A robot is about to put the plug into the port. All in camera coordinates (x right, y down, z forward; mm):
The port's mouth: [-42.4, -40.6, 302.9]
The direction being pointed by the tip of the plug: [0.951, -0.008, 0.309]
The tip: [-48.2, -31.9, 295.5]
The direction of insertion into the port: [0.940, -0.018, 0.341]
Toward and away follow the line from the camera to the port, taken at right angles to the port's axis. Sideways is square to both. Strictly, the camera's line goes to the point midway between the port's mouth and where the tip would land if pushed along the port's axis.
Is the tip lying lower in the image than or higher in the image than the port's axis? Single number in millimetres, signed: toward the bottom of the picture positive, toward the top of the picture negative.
8.0

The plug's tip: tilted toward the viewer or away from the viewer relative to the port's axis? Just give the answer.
toward

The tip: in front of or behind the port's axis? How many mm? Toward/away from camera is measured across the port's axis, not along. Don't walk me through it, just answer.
6.0 mm in front

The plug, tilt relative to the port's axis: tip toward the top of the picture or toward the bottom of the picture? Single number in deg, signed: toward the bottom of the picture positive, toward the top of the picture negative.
0
